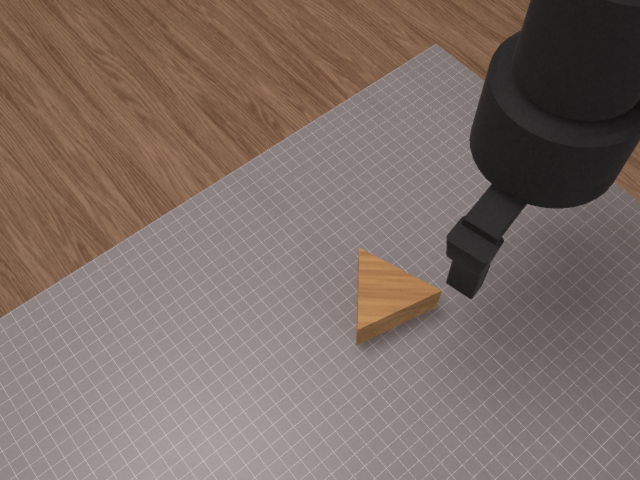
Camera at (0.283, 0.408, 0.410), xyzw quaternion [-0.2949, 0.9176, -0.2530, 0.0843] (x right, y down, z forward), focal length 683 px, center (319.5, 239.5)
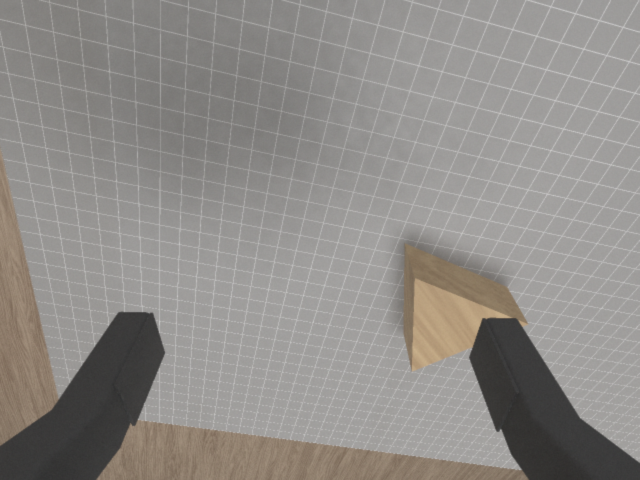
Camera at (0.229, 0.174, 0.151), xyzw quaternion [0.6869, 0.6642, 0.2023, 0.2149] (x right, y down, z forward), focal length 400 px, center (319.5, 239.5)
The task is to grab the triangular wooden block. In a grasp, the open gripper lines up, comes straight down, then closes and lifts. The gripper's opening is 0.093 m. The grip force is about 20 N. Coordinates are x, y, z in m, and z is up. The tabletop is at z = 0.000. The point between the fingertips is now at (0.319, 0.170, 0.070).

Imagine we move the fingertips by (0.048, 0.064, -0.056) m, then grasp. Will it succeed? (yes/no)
yes

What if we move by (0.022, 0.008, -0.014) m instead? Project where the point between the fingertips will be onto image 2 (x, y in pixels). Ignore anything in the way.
(343, 349)

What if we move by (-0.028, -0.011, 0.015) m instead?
(263, 303)

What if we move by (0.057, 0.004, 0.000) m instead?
(335, 440)
